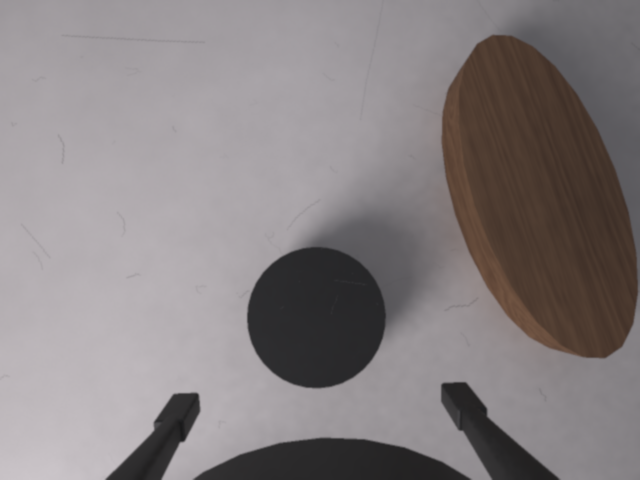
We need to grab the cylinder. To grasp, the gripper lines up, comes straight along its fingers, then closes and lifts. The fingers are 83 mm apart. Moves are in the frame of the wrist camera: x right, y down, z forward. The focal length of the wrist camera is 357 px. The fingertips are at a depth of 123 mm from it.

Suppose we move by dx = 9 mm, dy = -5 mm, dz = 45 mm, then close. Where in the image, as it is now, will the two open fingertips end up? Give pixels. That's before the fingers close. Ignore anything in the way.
(250, 347) and (426, 340)

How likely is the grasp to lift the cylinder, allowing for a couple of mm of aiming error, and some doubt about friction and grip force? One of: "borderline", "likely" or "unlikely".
unlikely
